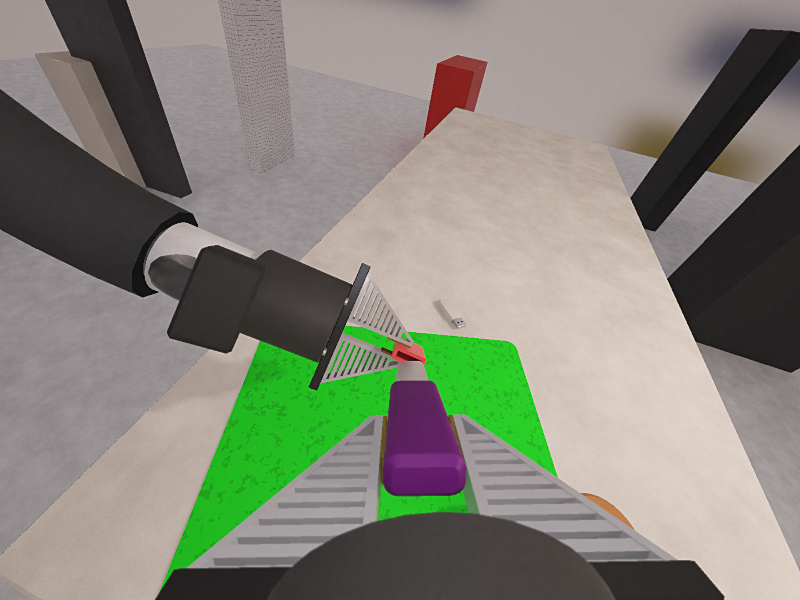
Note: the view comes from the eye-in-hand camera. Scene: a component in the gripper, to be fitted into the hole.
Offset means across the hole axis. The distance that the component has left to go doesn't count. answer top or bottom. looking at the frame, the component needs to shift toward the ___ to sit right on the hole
bottom

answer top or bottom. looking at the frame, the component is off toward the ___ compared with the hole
top

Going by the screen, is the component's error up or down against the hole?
The error is up on the screen.

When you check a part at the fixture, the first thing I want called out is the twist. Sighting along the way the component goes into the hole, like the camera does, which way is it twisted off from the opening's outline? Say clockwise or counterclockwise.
counterclockwise

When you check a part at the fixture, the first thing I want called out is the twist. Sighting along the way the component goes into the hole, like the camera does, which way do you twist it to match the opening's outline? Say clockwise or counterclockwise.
clockwise

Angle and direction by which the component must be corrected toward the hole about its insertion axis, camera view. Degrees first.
25° clockwise
